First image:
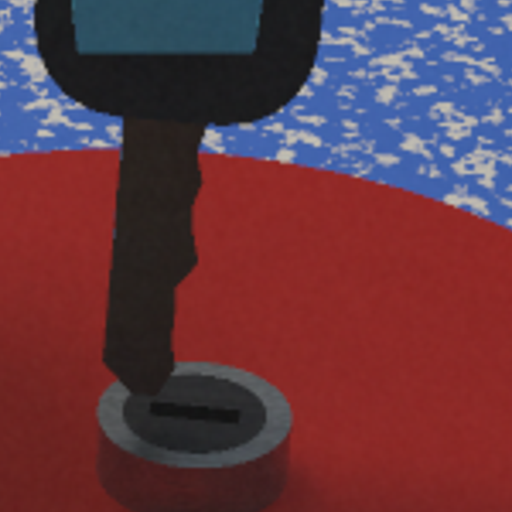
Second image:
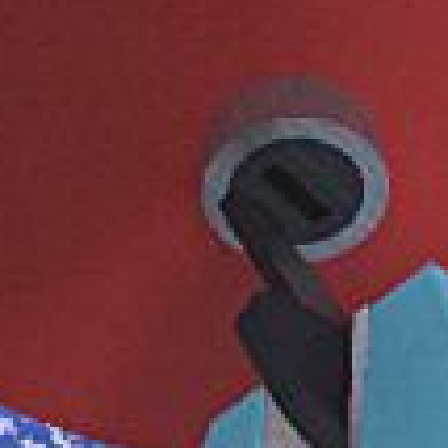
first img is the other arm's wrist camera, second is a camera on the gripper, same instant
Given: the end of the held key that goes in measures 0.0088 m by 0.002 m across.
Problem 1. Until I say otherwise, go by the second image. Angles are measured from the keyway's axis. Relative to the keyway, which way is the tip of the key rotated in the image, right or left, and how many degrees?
Left, 16 degrees
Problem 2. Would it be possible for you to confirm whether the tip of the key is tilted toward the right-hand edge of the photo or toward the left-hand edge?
It is tilted toward the left-hand edge.
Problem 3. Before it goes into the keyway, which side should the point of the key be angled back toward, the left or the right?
It should be angled back toward the right.
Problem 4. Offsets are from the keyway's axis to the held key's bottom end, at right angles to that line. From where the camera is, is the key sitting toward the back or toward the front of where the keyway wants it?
front
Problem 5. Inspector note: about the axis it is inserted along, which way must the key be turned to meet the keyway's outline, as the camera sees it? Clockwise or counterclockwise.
clockwise
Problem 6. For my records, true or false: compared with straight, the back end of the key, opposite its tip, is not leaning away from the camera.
True
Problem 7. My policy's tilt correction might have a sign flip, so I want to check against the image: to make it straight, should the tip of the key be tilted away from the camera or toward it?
The tip should be tilted toward the camera.
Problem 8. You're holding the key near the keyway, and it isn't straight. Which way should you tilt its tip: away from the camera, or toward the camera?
toward
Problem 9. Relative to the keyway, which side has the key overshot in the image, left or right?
Left
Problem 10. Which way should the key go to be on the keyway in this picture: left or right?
right
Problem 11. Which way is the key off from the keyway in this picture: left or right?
left
